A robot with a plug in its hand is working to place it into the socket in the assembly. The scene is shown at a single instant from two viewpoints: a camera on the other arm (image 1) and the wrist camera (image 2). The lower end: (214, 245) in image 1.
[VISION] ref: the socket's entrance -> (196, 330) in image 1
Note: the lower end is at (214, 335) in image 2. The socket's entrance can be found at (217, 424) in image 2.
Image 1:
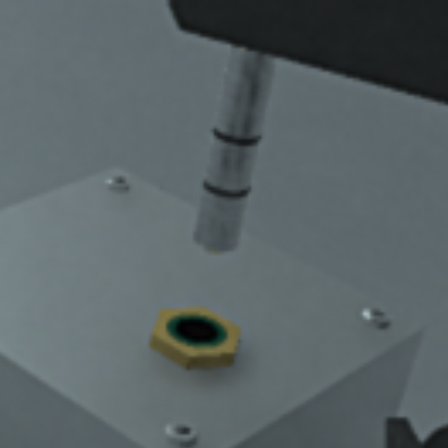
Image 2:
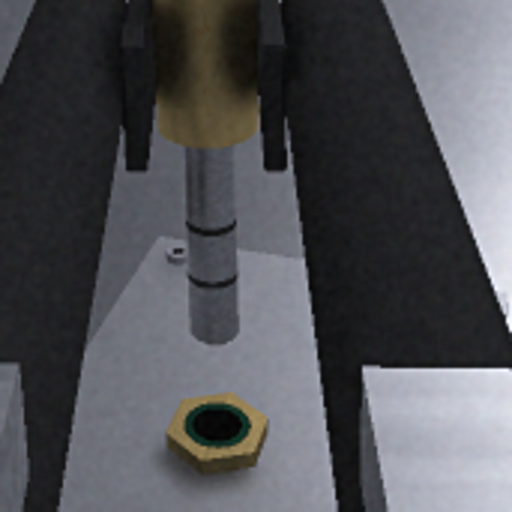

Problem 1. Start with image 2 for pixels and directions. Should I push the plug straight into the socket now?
Yes. It's lined up and straight, so guide it straight in.
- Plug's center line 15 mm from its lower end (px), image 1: (234, 145)
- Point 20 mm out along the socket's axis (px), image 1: (221, 206)
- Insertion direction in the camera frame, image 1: [-0.10, 0.81, 0.58]
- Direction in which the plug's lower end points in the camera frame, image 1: [-0.10, 0.81, 0.58]
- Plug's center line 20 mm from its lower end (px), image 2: (210, 198)
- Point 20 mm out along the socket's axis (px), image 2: (212, 294)
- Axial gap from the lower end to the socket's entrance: 13.9 mm
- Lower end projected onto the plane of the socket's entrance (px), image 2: (217, 425)
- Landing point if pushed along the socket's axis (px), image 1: (197, 330)
